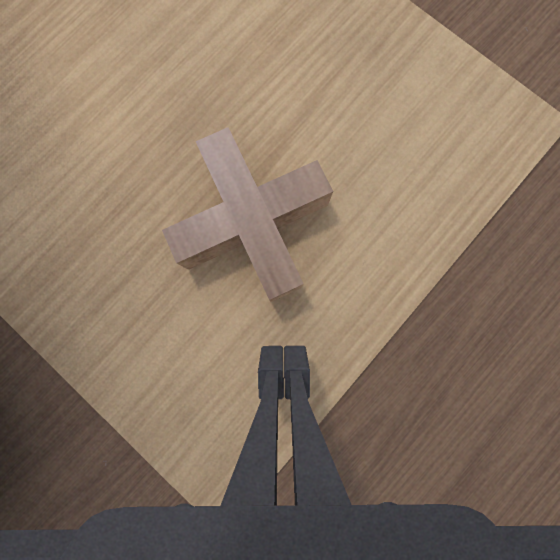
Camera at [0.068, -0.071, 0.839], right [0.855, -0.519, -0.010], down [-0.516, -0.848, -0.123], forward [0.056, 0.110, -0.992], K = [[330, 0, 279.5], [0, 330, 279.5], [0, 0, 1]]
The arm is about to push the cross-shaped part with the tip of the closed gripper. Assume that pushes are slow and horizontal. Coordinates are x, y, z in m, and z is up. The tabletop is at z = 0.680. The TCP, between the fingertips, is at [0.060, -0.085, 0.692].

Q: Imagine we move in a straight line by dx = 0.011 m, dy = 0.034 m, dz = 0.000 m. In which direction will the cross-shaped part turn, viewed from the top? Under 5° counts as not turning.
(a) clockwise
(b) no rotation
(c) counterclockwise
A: b

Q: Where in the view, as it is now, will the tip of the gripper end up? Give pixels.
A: [264, 279]

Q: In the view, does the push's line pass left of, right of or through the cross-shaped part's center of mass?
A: Through it

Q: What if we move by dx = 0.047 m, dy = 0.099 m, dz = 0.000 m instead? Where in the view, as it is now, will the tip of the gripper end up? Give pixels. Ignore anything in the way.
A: [260, 125]

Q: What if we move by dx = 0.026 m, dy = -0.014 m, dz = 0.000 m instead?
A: [351, 354]

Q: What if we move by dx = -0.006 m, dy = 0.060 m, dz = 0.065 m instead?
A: [144, 195]

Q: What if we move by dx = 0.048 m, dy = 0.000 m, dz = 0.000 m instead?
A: [375, 301]
